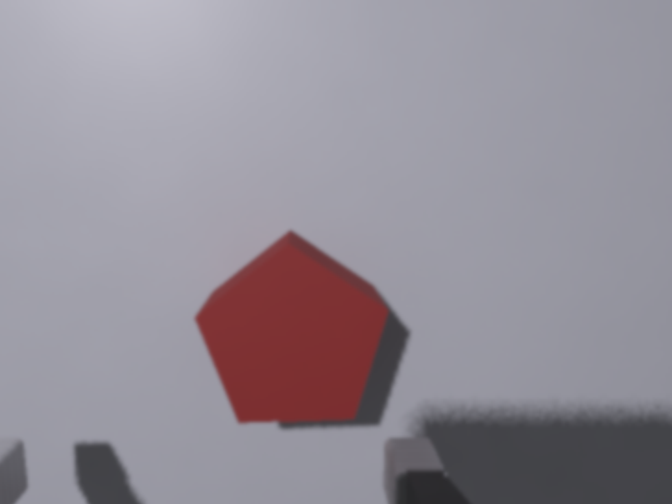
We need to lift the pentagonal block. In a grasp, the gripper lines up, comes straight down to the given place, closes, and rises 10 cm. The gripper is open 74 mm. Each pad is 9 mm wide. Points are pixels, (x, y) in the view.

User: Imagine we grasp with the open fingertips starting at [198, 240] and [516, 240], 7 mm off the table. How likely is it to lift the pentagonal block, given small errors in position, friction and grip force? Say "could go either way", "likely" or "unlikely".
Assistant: unlikely
